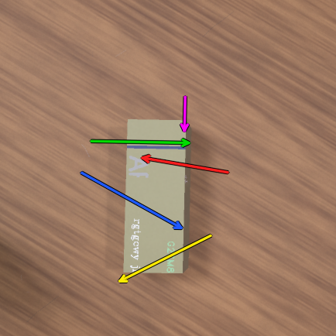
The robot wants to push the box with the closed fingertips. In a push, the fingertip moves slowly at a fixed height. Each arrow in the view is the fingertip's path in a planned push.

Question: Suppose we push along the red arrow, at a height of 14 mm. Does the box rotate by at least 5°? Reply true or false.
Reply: true
